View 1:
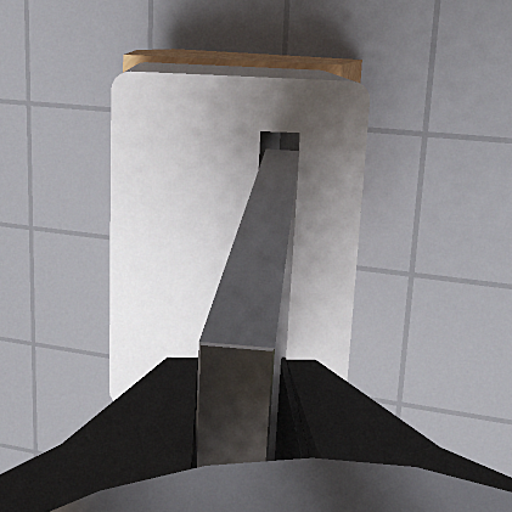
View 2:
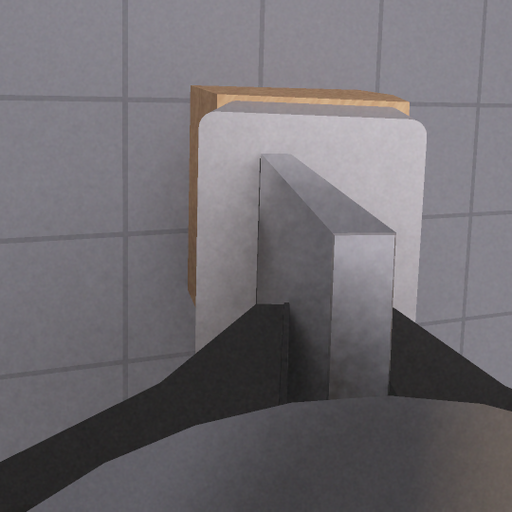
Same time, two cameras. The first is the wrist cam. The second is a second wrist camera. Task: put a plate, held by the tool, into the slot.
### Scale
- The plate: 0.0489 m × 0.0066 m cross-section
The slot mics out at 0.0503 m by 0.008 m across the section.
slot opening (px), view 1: (273, 251)
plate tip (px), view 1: (275, 266)
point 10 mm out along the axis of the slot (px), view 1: (279, 267)
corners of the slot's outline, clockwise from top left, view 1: (260, 131), (300, 132), (285, 363), (248, 363)
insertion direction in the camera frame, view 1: [-0.09, -0.21, 0.97]
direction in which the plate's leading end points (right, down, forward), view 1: [0.08, -0.25, 0.96]
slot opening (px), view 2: (274, 266)
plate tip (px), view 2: (272, 261)
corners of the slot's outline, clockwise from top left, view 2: (259, 158), (295, 159), (288, 370), (253, 369)
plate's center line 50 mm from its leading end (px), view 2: (307, 347)
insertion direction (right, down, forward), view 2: [-0.04, -0.13, 0.99]
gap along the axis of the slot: 2.8 mm
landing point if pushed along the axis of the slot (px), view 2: (273, 257)
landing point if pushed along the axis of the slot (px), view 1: (274, 261)
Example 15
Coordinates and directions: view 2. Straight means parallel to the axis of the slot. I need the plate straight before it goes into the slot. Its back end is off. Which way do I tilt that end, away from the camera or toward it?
Away from the camera.
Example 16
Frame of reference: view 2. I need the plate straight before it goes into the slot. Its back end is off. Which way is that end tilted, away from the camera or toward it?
Toward the camera.
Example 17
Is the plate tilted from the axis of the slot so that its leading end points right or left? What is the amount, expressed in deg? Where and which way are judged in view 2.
left, 9°
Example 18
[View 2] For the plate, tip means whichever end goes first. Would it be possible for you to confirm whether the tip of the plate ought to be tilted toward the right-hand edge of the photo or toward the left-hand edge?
It ought to be tilted toward the right-hand edge.
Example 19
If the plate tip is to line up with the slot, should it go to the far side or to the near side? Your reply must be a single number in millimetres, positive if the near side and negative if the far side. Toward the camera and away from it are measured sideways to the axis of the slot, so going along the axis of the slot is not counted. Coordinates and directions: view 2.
-2.1
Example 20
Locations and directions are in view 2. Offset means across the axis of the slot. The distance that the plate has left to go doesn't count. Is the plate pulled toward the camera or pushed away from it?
pulled
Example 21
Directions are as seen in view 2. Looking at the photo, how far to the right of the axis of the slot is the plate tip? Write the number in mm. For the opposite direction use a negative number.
-0.6
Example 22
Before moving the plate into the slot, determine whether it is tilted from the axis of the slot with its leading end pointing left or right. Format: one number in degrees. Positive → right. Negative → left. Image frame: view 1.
10
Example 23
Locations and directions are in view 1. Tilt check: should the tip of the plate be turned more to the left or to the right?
left
